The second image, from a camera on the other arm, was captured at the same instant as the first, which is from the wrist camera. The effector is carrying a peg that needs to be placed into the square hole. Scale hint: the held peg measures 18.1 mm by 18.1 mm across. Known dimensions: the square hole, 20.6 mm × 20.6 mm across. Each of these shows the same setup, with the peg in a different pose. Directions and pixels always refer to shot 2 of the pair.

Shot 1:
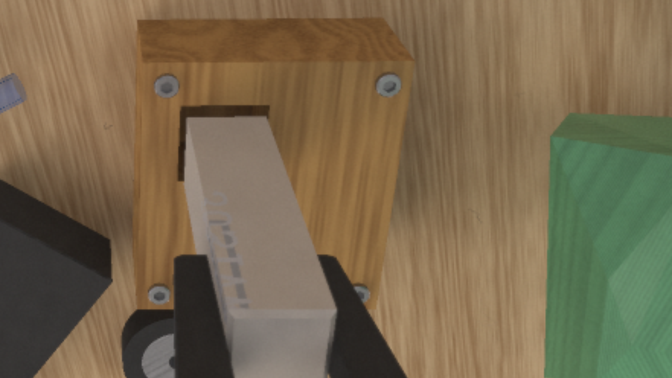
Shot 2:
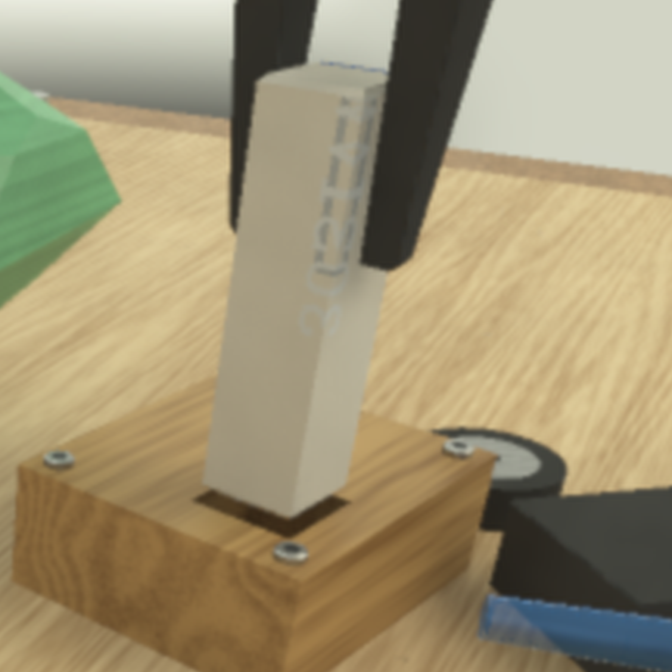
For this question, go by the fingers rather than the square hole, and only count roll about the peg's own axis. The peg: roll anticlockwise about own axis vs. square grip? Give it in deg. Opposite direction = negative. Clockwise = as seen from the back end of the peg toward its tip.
0
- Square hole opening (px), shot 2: (271,501)

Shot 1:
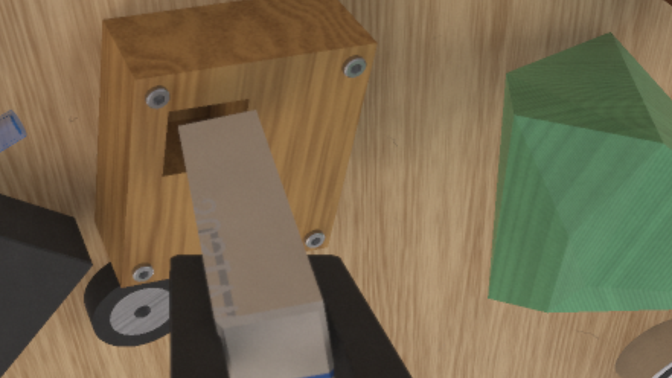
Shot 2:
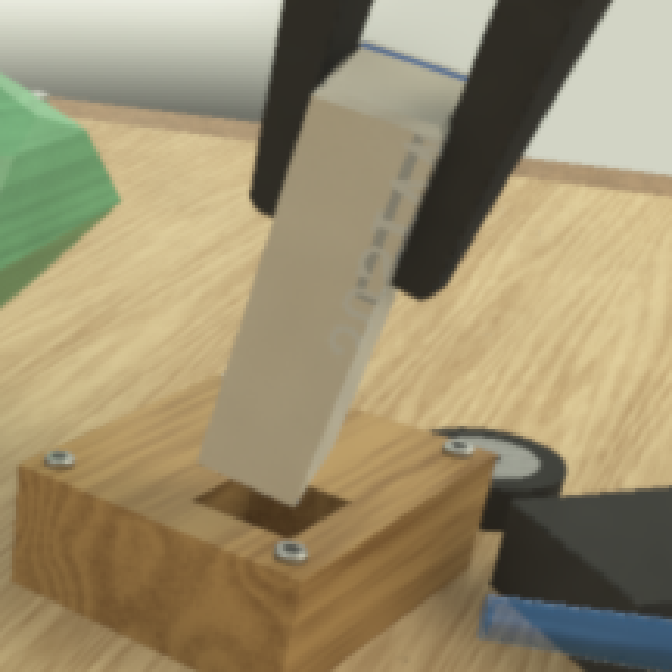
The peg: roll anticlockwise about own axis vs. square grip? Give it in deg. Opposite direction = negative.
13
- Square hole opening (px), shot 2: (271,501)

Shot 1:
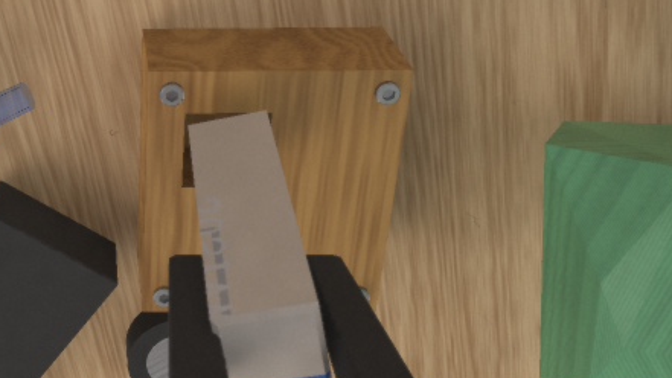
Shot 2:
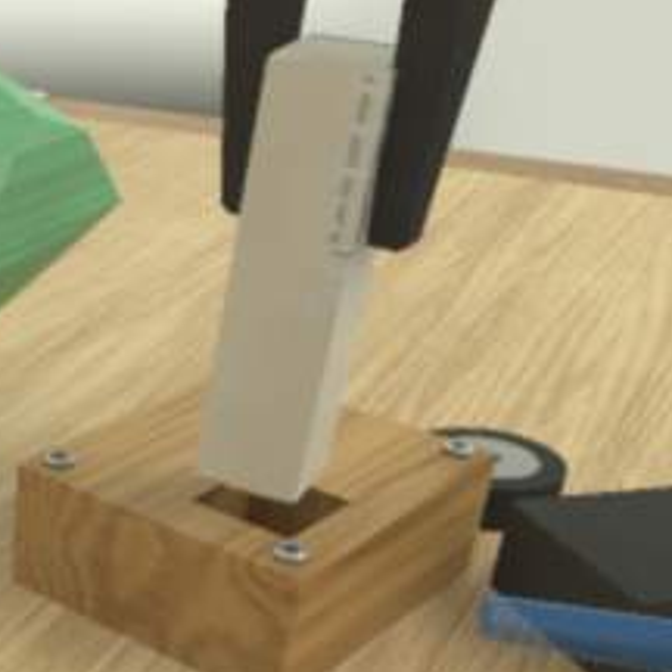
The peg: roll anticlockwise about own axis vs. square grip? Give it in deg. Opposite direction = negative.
14
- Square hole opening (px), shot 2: (271,501)

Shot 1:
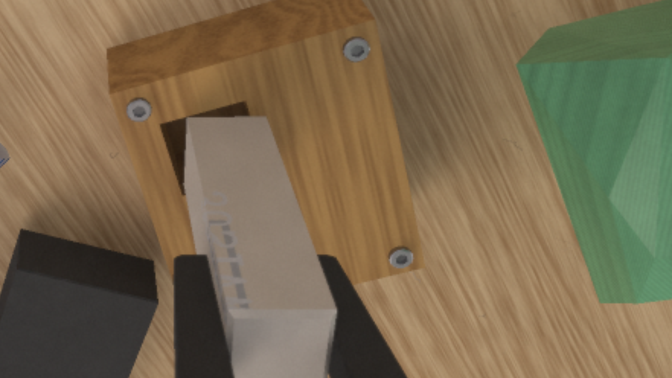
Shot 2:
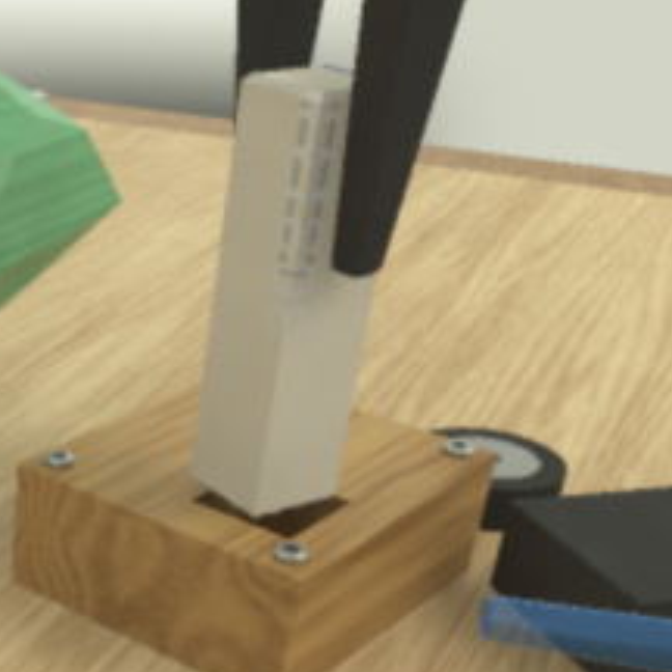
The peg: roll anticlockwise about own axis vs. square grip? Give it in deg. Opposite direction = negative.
0
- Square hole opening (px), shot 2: (271,501)

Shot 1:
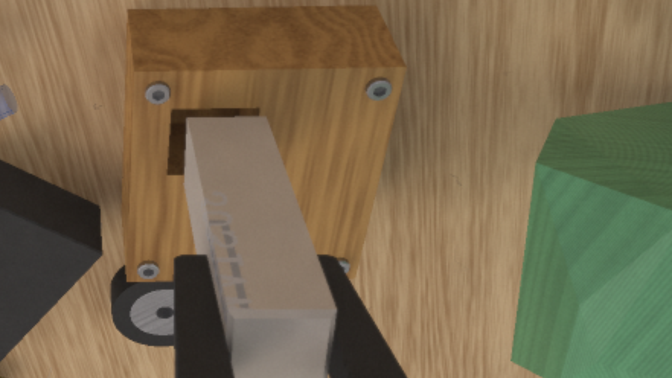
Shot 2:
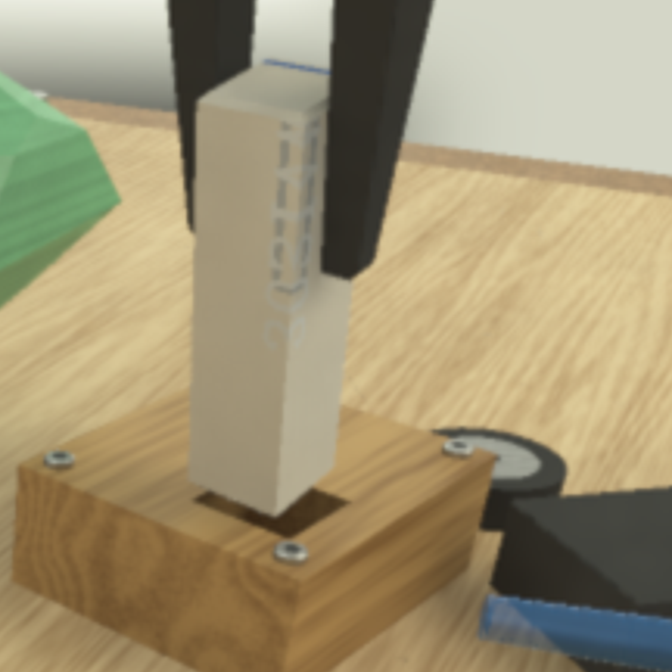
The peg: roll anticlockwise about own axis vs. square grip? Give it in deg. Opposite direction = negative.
0
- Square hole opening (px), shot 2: (271,501)

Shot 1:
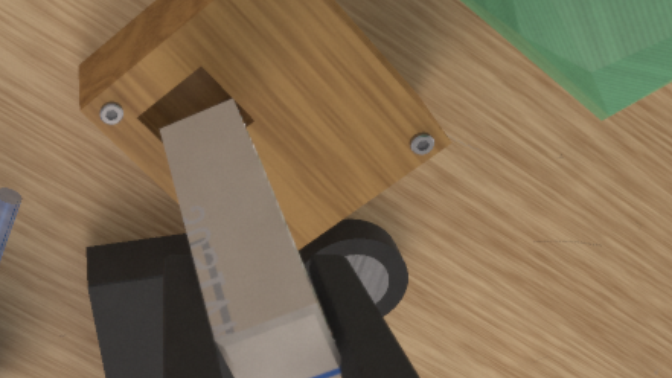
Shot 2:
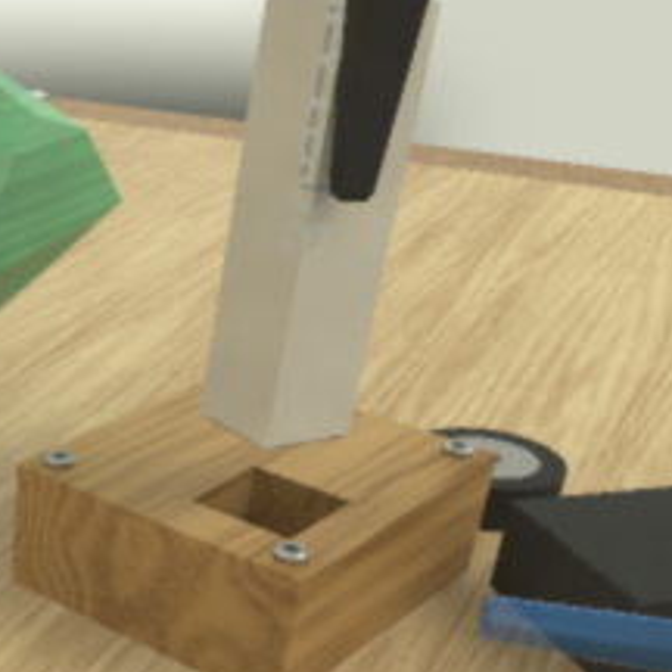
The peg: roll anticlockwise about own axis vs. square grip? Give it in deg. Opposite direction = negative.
24
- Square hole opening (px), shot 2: (271,501)
